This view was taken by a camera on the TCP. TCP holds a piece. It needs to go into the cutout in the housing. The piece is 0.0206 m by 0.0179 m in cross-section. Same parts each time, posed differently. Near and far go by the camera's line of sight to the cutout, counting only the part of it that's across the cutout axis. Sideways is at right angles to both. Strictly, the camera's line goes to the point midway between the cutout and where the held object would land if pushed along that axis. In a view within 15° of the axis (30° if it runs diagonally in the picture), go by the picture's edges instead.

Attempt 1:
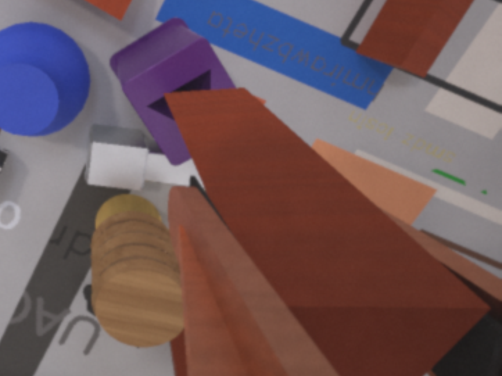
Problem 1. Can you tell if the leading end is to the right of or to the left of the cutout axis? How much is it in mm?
Right, 1 mm

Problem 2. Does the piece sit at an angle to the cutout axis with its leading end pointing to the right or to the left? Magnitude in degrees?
Right, 3°

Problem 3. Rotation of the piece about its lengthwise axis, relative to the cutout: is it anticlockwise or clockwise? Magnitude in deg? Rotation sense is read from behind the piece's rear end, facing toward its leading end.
Clockwise, 27°

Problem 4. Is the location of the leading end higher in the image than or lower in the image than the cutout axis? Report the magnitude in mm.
Higher, 2 mm

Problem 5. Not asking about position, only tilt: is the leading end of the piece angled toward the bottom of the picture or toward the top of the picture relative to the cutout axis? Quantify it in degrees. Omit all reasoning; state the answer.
Up, 1°

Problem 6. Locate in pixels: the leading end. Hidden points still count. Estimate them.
[204, 111]

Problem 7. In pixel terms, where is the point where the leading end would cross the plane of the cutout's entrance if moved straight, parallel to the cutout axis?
[192, 97]

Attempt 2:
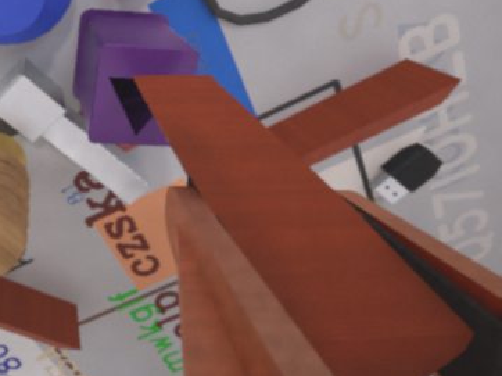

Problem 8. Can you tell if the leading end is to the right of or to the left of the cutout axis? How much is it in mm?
Right, 6 mm

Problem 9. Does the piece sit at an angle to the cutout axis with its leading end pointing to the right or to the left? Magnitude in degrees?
0°

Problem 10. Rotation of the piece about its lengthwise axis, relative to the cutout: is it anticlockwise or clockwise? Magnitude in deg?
Anticlockwise, 4°

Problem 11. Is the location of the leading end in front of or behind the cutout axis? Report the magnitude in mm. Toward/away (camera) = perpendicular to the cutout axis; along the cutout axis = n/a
In front, 2 mm

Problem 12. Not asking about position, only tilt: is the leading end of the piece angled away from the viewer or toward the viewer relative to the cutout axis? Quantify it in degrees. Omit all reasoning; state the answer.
0°

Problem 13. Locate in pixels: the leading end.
[168, 95]

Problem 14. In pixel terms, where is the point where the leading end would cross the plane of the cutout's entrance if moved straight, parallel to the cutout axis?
[158, 82]

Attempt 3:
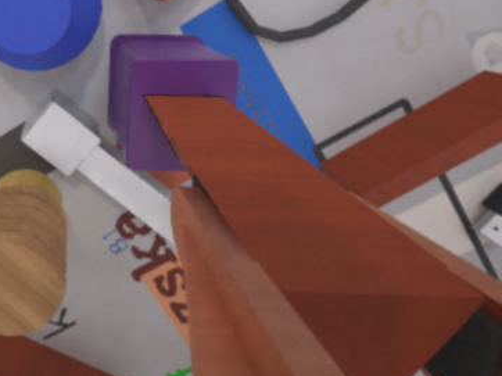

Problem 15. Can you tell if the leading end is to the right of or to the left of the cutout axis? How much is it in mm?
0 mm

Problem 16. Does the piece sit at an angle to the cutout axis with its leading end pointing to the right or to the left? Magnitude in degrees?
0°

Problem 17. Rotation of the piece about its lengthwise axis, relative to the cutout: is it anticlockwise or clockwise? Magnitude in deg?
0°

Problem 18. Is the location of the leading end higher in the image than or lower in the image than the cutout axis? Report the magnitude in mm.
0 mm

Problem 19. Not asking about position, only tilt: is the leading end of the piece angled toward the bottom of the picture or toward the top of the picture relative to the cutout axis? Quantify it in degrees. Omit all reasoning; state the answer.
0°

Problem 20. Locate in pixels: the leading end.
[181, 117]

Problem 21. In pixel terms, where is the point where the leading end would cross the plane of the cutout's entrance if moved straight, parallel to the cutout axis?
[181, 117]
